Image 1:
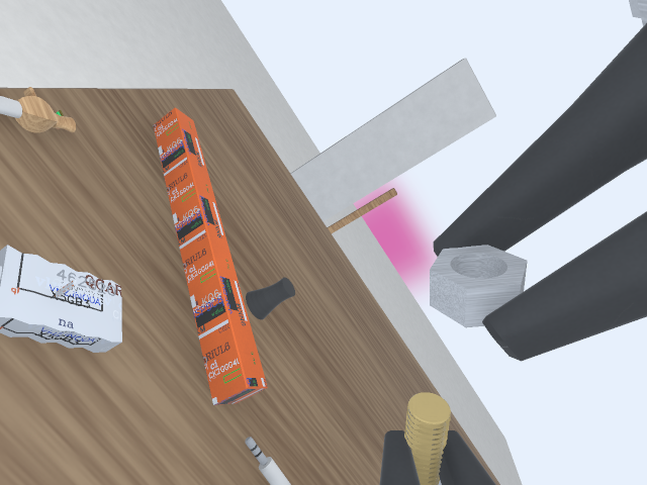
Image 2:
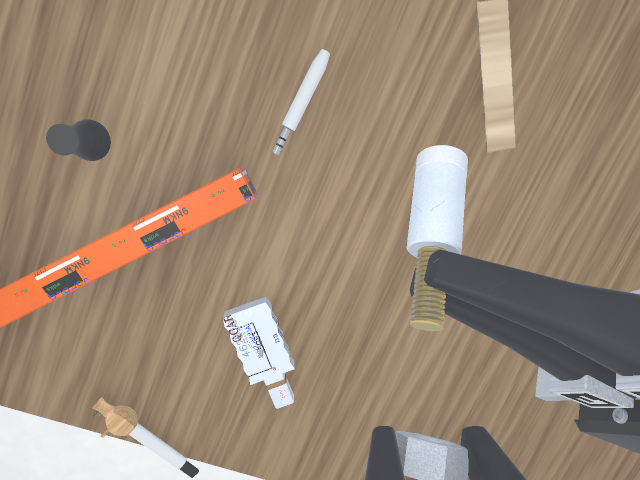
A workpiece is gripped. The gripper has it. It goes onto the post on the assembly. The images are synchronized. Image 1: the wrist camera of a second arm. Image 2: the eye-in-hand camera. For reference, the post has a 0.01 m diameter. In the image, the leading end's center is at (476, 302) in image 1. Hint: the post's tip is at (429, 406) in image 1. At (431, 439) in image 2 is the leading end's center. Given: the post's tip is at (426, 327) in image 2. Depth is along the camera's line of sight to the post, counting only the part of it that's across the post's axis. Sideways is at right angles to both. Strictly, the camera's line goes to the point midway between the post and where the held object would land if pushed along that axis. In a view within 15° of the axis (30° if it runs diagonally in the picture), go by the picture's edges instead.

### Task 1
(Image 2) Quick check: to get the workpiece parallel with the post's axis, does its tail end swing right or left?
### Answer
right
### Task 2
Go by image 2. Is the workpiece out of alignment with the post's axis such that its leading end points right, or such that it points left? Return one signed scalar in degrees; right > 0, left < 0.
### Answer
2
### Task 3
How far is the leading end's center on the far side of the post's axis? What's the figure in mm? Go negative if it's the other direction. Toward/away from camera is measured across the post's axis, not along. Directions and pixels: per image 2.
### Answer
-4.6
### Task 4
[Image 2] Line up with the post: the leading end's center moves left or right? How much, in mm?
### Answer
left, 3.9 mm
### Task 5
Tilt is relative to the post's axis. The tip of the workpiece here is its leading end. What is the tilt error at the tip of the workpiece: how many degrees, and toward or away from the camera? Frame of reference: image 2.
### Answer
5° toward the camera
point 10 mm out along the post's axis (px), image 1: (434, 373)
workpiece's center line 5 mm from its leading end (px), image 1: (477, 280)
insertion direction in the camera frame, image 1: [0.00, 0.91, 0.42]
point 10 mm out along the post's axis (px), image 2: (423, 361)
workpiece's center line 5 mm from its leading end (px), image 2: (429, 461)
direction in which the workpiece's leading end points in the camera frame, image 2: [0.20, -0.93, 0.30]
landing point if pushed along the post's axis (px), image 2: (440, 324)
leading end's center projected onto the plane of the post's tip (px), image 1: (456, 412)
